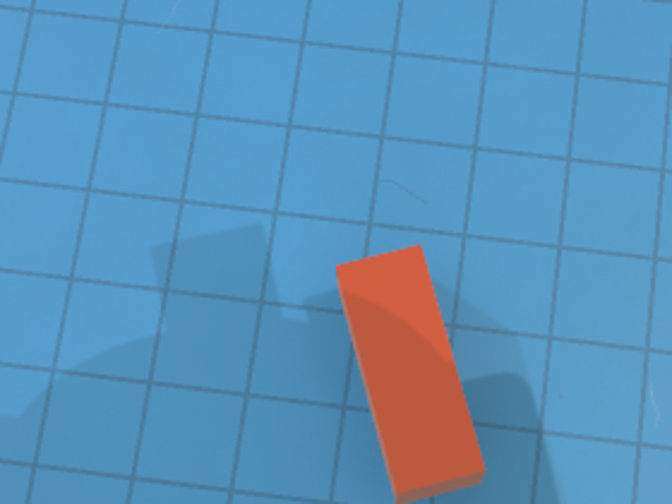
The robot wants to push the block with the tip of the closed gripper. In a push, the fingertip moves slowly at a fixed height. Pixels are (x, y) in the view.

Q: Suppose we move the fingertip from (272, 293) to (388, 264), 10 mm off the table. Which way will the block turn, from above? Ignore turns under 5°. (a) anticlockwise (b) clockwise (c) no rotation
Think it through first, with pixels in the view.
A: In the view, it goes mostly right.
The center of mass is at (408, 375).
The push's line passes above the center of mass.
Pushing right, above the center of mass, turns it clockwise.
Answer: b
